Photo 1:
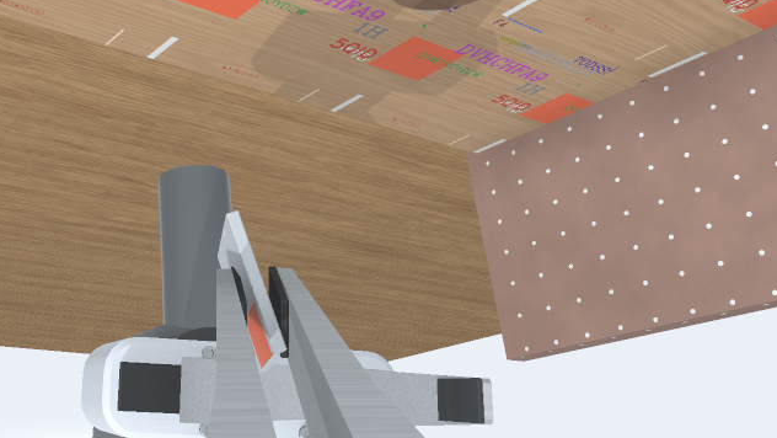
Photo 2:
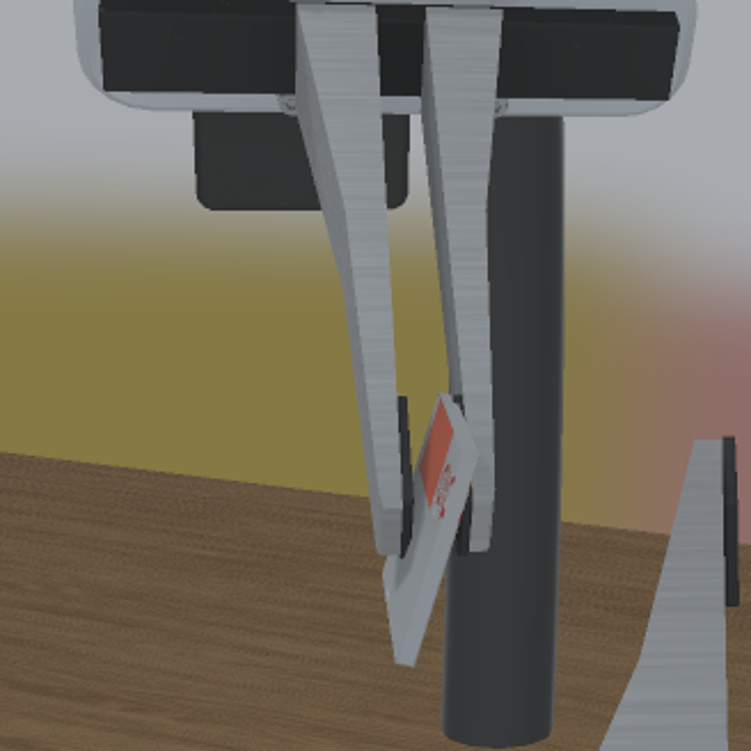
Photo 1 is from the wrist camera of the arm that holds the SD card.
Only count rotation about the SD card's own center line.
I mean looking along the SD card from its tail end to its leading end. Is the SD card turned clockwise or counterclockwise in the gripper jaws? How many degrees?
17° counterclockwise
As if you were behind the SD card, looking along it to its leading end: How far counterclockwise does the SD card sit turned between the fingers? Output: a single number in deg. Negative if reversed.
17
